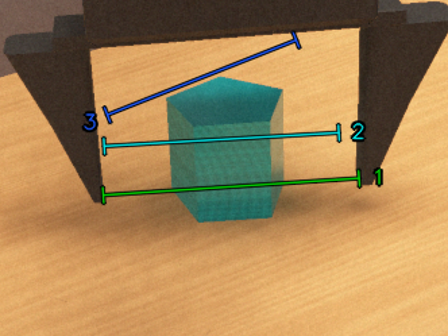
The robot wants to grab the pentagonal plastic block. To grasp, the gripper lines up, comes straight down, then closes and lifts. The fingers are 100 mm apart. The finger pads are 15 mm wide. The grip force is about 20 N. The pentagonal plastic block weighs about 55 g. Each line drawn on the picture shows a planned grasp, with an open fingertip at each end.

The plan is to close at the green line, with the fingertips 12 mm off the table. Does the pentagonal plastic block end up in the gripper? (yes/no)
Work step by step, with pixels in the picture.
Open fingertips: [103, 195] and [359, 178]
Way in: clear.
The fingers overlap it by 30 mm from their tips.
Width at the pads: 35 mm
Once gripped, the pads press on it about 20° from head-on.
Weight: about 55 g
Center of mass: [227, 149], 16 mm horizontally from the middle of where it's gripped
The pads can hold that.
Answer: yes
